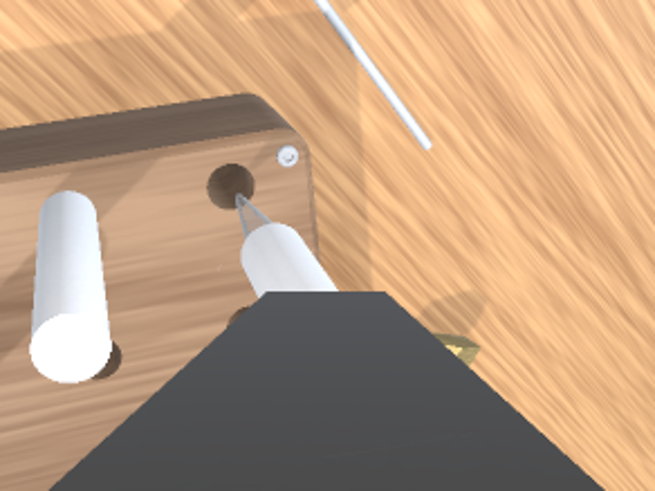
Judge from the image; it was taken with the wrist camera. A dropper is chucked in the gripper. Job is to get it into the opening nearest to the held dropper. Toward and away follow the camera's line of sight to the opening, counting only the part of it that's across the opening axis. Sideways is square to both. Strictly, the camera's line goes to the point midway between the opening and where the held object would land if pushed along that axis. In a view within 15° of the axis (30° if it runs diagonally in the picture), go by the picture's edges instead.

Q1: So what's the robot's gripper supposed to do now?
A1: It's lined up and straight, so slide it straight in.
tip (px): (238, 197)
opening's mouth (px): (230, 186)
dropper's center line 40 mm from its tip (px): (286, 277)
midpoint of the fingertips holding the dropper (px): (326, 364)
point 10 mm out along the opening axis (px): (240, 202)
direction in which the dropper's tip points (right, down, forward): [-0.27, -0.33, 0.90]
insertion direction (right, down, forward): [-0.27, -0.33, 0.90]
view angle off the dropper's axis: 22°
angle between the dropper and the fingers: 17°
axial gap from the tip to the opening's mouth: 7.1 mm
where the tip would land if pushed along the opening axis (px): (232, 186)
